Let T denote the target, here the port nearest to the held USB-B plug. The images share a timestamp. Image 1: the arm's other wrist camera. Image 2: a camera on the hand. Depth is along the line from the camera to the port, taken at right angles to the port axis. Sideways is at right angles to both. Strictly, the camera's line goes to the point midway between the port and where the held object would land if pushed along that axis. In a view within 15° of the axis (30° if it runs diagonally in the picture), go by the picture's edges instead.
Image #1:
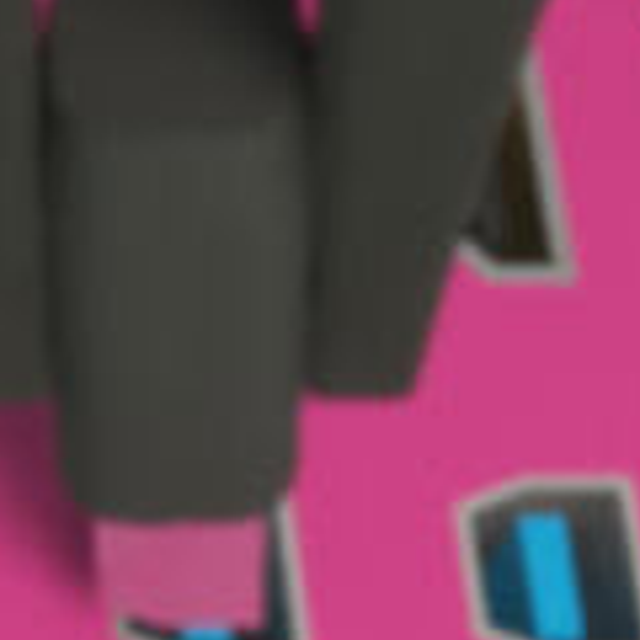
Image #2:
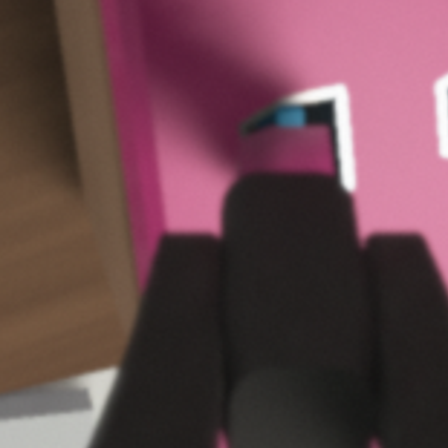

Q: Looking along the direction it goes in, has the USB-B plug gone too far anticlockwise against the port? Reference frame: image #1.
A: No
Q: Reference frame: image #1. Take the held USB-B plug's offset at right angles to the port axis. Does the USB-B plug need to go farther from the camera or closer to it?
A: Farther from the camera, by 1 mm.
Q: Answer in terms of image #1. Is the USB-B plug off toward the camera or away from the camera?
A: toward the camera
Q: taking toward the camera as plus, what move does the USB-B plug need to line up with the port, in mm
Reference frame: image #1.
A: -1 mm
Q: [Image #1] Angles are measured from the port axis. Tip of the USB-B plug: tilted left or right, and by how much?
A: Right by 13°
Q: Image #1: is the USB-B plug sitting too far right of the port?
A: no
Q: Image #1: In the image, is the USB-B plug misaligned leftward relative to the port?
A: Yes
